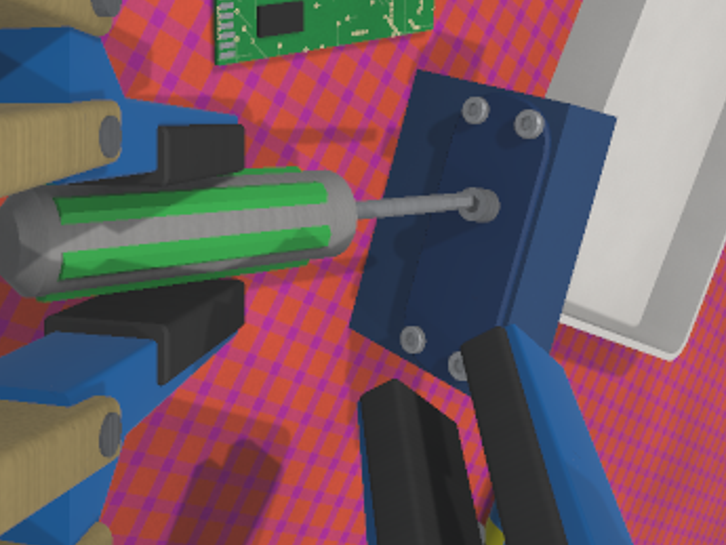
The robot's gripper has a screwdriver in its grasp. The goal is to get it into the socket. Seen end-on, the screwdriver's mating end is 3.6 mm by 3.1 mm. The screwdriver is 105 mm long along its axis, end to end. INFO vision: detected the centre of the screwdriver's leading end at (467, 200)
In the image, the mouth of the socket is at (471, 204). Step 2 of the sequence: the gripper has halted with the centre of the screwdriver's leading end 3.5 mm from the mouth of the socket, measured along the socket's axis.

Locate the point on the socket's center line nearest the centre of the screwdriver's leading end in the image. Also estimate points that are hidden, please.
(461, 202)
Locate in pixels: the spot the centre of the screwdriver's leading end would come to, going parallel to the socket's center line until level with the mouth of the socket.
(477, 201)
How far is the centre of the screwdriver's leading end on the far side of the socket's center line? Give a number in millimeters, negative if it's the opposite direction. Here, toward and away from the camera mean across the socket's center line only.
-1.4
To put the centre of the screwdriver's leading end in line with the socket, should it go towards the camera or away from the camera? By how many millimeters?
1.4 mm away
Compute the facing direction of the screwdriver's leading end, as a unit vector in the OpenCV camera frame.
[0.79, 0.00, 0.62]
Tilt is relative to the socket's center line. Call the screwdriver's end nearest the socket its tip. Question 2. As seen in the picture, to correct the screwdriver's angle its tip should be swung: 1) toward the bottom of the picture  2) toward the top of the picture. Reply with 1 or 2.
1
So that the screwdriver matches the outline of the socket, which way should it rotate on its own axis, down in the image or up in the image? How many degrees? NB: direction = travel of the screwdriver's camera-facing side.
Hard to tell from this view: probably between 2° up and 34° down. I'd look again from closer, or from another side.
